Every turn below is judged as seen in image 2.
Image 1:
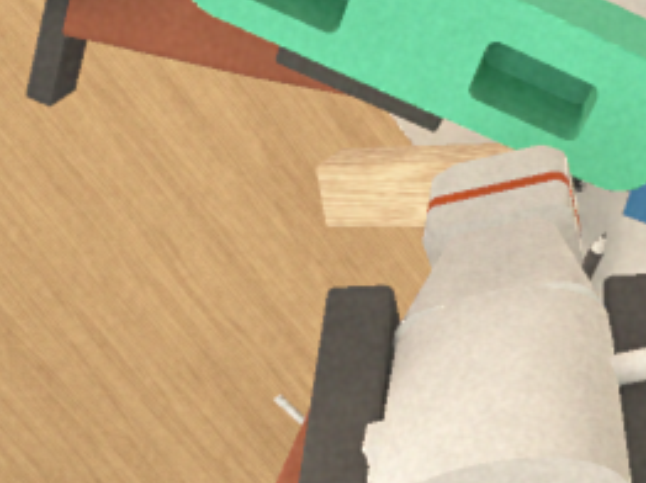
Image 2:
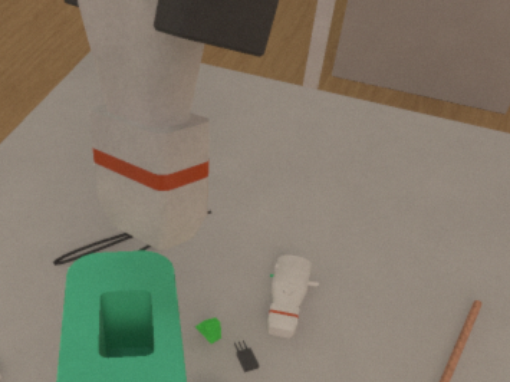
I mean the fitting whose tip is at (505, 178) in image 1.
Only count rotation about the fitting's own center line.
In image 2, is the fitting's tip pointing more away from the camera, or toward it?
away
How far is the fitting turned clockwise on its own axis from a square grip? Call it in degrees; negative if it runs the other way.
-12
